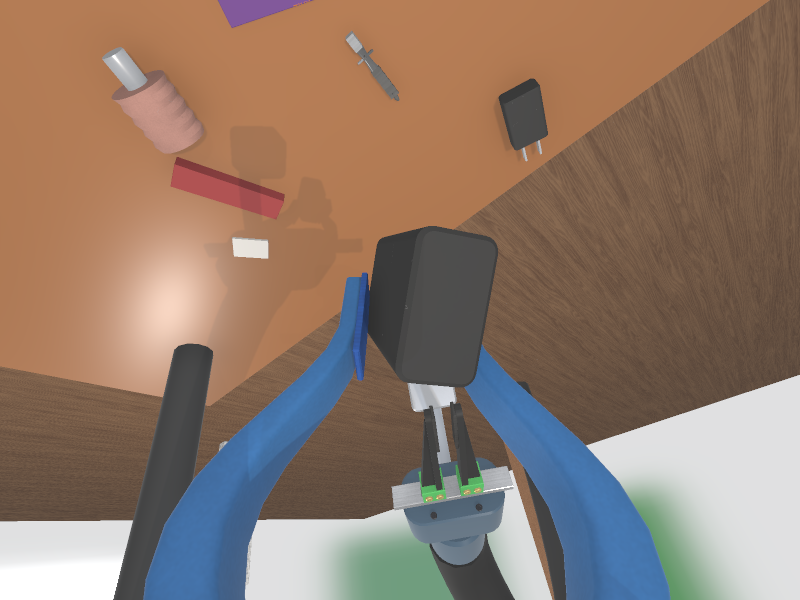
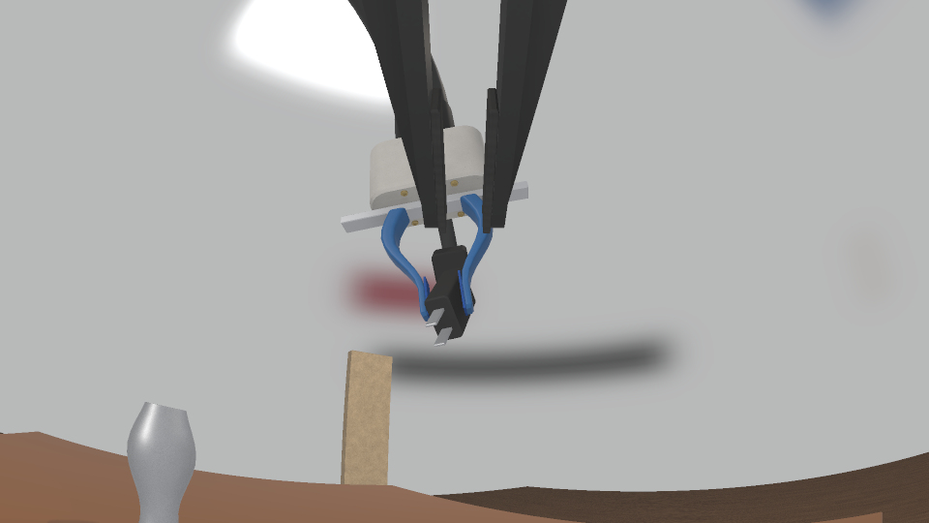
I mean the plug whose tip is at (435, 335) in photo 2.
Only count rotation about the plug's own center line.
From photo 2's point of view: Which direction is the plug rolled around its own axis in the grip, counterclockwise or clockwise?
counterclockwise
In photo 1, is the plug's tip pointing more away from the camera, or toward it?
away
